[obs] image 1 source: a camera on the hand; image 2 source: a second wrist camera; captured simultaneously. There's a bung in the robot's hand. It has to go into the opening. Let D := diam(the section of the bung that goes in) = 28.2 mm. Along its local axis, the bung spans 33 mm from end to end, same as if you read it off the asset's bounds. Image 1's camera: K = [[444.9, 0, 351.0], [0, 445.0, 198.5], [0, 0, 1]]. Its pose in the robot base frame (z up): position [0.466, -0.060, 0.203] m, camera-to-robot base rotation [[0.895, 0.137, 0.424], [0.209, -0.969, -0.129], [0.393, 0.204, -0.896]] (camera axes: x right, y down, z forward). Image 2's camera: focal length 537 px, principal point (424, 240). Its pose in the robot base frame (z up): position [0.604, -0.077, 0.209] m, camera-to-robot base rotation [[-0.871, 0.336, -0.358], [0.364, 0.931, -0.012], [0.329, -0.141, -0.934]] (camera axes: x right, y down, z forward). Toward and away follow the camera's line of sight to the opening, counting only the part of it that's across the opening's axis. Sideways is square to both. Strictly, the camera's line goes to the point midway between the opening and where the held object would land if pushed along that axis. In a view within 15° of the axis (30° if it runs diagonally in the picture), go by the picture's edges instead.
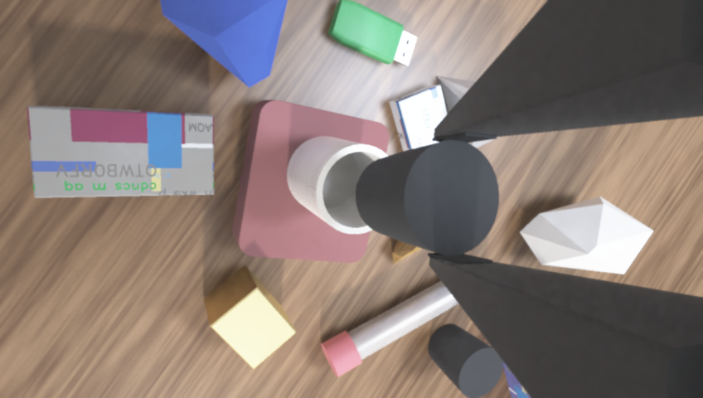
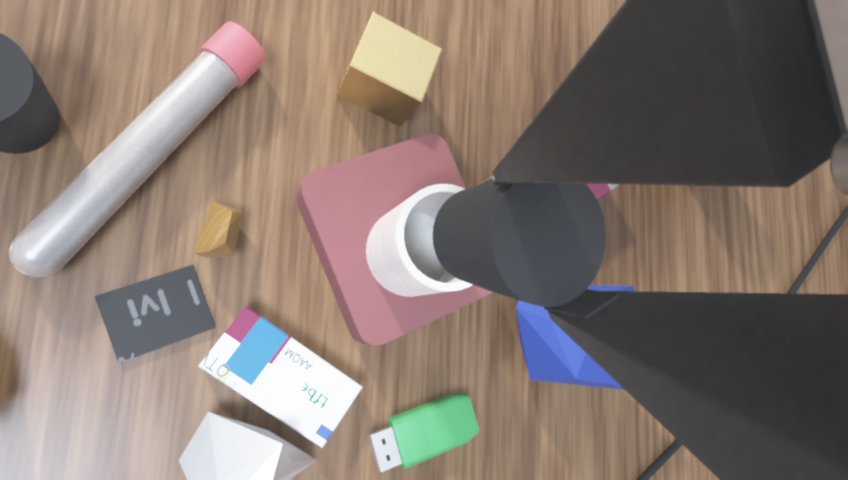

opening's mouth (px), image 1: (359, 190)
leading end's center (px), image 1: (391, 195)
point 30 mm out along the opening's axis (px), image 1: (399, 208)
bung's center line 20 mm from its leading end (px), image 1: (425, 197)
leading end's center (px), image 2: (475, 235)
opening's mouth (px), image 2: (448, 236)
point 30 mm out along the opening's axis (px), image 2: (491, 219)
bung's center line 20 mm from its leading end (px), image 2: (516, 236)
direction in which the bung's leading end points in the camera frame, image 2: [-0.41, -0.02, 0.91]
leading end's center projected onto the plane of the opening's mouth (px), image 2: (446, 245)
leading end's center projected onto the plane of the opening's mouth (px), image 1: (364, 184)

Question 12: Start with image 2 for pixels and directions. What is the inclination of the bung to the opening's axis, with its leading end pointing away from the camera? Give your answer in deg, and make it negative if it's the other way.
-1

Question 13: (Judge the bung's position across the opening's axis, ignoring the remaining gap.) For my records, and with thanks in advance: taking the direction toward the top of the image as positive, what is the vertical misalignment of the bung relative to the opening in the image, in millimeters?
-2.4 mm

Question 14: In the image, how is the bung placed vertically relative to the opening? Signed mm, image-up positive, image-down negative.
-2.4 mm

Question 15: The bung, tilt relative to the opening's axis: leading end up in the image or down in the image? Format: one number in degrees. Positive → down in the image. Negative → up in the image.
-10

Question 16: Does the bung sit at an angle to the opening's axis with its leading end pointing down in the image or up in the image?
up

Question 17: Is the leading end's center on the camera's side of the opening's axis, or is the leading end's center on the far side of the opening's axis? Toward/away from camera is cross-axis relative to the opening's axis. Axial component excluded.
camera's side

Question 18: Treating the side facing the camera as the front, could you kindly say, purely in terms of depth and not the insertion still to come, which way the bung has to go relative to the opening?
Toward the back
